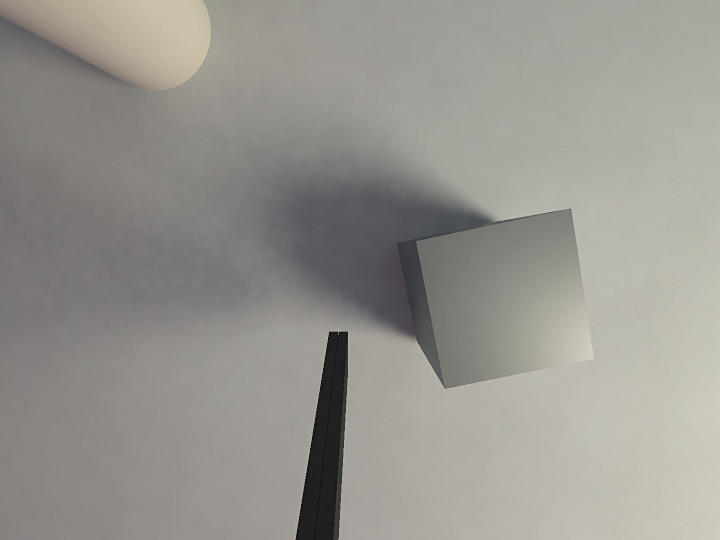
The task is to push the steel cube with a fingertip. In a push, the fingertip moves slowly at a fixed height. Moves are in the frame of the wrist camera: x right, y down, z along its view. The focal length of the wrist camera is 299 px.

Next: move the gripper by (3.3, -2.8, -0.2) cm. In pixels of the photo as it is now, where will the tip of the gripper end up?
(430, 275)

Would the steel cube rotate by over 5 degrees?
Yes

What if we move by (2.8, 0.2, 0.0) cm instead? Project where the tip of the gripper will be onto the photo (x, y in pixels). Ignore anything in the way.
(412, 356)
